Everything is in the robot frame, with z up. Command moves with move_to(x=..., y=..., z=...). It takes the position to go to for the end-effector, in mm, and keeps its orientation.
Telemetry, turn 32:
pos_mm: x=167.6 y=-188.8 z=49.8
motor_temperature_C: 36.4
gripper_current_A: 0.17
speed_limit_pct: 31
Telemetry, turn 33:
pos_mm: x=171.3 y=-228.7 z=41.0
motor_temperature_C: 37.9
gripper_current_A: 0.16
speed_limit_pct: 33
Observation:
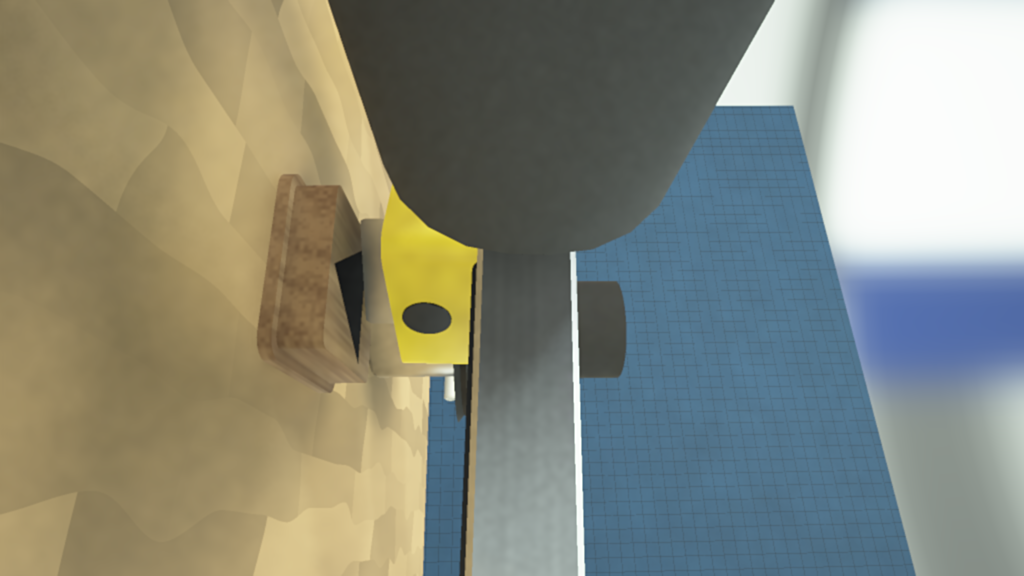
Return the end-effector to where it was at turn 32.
move_to(x=167.6, y=-188.8, z=49.8)

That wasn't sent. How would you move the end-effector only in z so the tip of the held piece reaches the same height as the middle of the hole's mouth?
move_to(x=171.3, y=-228.7, z=38.4)
